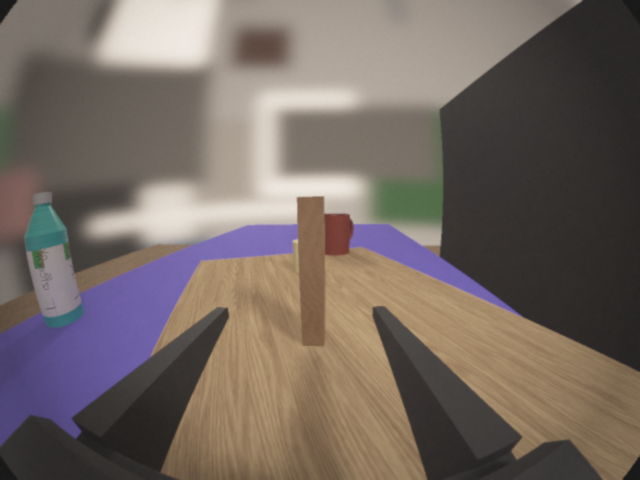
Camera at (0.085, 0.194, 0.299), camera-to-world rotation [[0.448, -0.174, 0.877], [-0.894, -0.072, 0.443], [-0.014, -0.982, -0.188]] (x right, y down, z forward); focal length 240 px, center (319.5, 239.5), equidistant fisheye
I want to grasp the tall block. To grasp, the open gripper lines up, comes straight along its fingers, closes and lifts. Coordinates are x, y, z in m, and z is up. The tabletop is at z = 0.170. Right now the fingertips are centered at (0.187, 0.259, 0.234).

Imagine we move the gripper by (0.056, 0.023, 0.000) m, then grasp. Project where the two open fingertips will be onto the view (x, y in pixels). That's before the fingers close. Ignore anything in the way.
(259, 278) and (362, 276)

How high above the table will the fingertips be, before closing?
0.064 m

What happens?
It's held firmly, and lifts cleanly.
